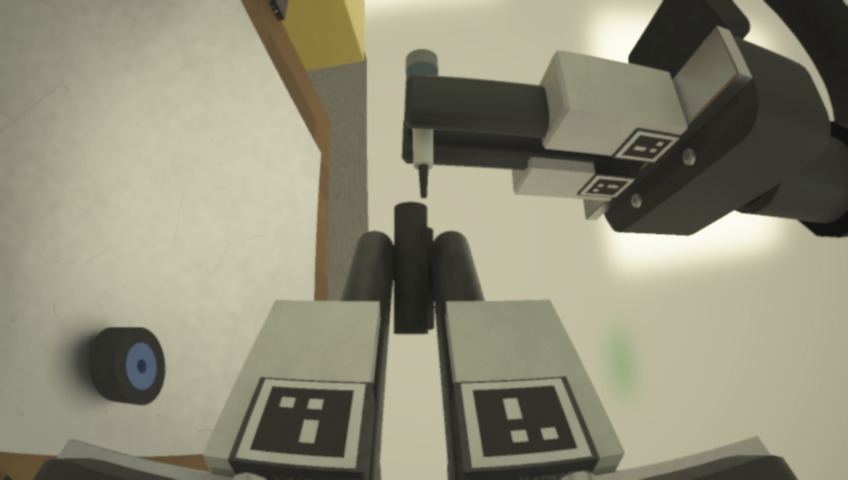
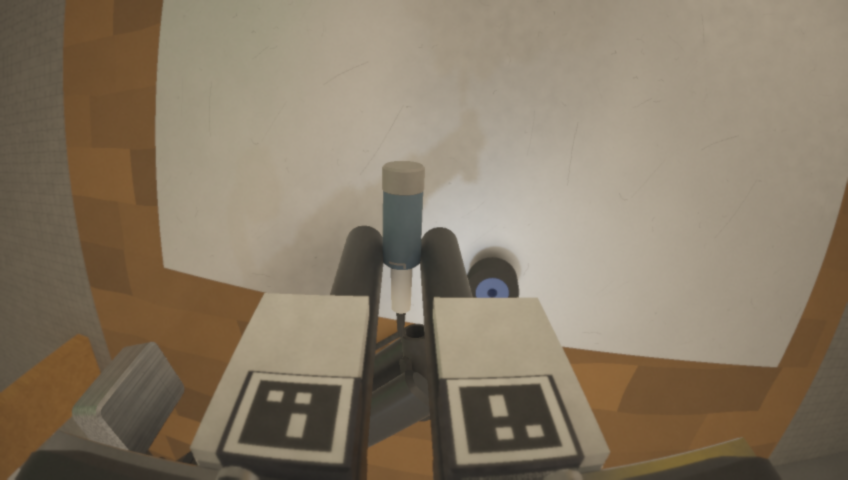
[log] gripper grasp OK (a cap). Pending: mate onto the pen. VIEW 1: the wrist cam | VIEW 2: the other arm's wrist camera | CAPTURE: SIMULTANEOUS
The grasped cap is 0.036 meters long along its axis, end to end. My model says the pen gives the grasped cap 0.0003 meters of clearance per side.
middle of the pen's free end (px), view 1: [423, 197]
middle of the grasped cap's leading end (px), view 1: [410, 206]
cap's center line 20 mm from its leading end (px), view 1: [410, 275]
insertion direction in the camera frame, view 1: [-0.01, -0.95, 0.32]
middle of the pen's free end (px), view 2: [400, 335]
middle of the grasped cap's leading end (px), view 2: [416, 331]
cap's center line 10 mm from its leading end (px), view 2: [418, 356]
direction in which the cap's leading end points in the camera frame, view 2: [-0.05, -0.92, -0.39]
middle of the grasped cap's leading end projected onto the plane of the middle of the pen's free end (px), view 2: [416, 329]
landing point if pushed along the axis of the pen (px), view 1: [410, 203]
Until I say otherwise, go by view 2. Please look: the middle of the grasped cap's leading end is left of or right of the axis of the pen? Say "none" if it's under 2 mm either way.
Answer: right
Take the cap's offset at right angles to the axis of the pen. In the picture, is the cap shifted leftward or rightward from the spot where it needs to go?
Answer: It's shifted rightward.
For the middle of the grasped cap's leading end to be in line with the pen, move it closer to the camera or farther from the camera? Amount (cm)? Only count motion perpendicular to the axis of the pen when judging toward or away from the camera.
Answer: 0.35 cm closer
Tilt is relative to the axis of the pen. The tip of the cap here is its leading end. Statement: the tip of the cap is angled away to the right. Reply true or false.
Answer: false
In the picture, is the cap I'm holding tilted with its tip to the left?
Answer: Yes
